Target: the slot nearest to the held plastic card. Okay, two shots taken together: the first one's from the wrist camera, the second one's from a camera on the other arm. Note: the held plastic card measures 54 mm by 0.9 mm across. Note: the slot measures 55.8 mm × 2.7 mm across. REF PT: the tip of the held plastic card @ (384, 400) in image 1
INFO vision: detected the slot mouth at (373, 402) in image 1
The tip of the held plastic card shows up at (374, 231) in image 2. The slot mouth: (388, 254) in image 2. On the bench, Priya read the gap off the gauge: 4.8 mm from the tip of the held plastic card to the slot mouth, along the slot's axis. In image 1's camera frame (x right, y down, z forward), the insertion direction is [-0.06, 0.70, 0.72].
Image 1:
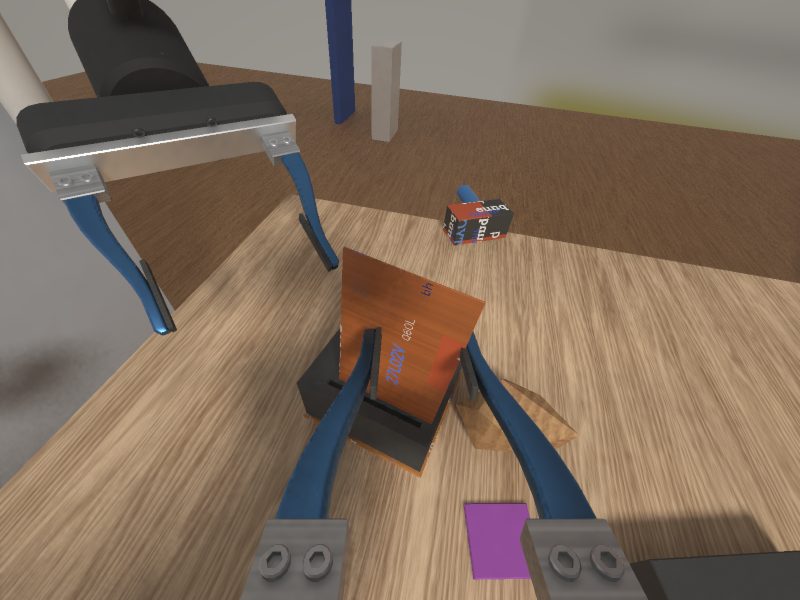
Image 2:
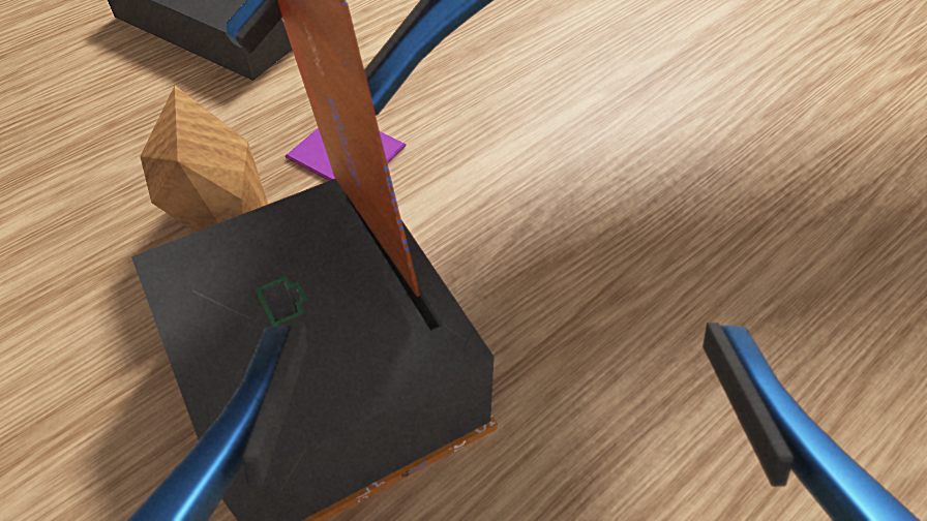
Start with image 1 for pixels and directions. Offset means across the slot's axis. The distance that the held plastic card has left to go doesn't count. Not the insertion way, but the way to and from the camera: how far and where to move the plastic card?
1.3 mm farther from the camera
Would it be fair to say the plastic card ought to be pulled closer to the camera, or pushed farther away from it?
pushed
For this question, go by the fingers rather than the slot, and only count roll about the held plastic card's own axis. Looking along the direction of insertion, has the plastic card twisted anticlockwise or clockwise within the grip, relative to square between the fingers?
clockwise
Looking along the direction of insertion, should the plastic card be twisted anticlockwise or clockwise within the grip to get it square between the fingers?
anticlockwise
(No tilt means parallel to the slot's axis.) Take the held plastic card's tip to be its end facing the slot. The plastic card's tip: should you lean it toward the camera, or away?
away
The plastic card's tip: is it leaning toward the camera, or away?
toward
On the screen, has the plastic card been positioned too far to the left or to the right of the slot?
It has been positioned too far to the right.
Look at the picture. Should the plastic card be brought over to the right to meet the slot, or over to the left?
left
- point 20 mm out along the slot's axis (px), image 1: (373, 383)
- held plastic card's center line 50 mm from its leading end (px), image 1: (397, 339)
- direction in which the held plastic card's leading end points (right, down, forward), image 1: [-0.14, 0.72, 0.68]
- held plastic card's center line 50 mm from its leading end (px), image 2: (332, 90)
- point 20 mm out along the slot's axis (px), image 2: (382, 207)
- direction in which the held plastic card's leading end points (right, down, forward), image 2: [0.10, 0.62, 0.78]
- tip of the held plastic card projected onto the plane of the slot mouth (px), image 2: (375, 242)
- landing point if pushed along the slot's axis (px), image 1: (383, 404)
